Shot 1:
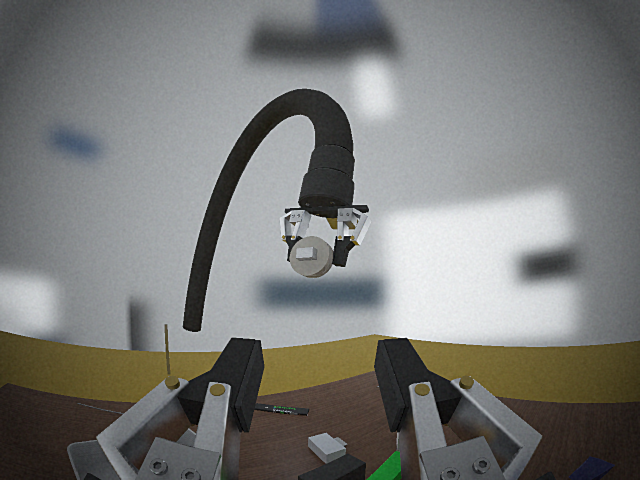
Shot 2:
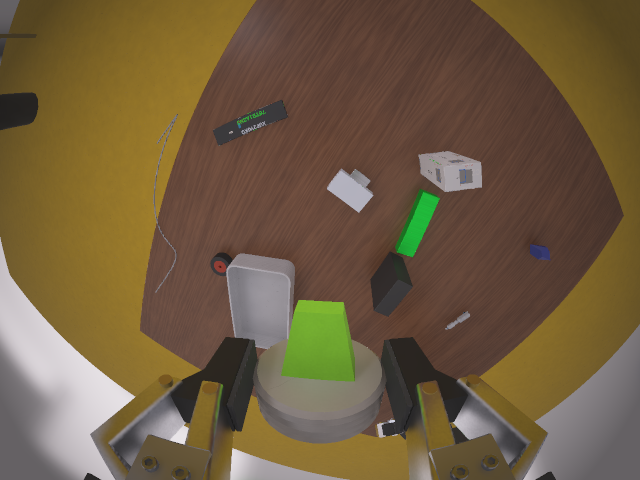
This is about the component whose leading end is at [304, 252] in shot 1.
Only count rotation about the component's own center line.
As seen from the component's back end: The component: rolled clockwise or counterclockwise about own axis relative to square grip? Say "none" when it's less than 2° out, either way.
clockwise

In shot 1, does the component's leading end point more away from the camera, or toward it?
toward

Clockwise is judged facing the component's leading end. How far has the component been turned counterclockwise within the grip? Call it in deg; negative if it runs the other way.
6
